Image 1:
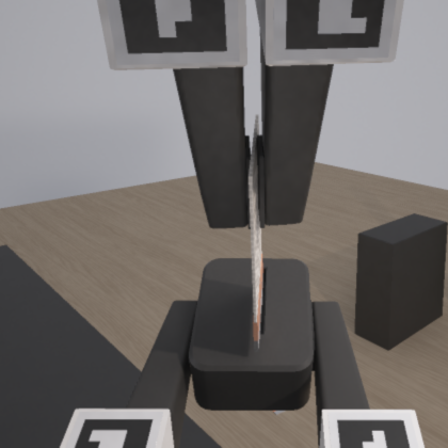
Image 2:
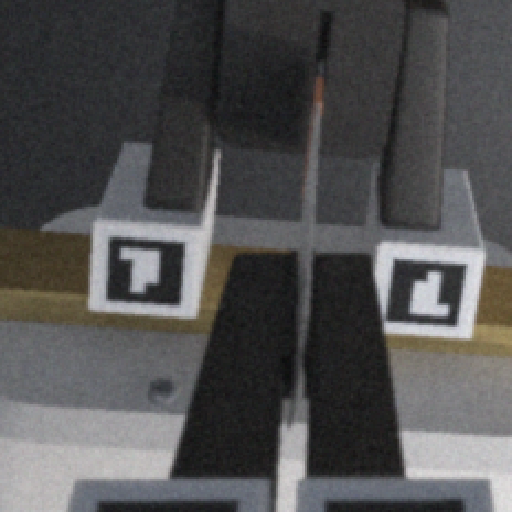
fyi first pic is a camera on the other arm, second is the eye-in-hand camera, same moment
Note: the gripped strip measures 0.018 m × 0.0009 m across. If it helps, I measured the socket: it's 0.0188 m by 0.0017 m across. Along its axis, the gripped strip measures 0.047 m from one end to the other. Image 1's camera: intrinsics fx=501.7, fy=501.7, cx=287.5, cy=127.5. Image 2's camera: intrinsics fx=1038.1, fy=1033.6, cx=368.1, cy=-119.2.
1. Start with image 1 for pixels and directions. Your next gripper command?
Move the gripped strip 0.5 mm right and 6.5 mm away from the camera. Then push it straight in.
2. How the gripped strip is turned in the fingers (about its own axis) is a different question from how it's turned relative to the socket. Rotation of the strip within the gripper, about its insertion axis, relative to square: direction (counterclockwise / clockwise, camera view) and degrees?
clockwise, 6.8°
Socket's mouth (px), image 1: (261, 298)
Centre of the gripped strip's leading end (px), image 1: (258, 314)
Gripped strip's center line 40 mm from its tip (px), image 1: (254, 175)
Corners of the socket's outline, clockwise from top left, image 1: (258, 267), (265, 267), (263, 333), (255, 333)
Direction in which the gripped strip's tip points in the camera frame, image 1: [-0.01, 0.83, 0.56]
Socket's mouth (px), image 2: (320, 65)
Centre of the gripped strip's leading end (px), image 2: (314, 110)
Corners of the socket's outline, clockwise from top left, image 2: (321, 11), (332, 12), (320, 116), (309, 115)
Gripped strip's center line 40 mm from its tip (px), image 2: (300, 322)
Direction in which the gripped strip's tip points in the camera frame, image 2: [-0.01, -0.42, 0.91]
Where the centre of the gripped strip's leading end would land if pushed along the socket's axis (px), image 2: (315, 100)
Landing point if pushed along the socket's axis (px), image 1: (259, 322)
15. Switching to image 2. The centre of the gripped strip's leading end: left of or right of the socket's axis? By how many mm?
Left, 0.6 mm
